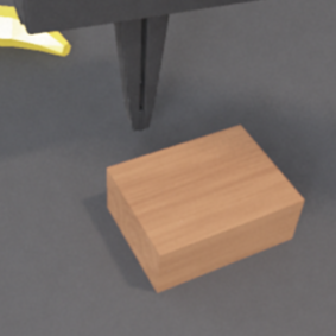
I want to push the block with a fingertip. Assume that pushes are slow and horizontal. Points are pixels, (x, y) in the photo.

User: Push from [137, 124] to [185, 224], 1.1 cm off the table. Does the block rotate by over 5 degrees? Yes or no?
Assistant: Yes
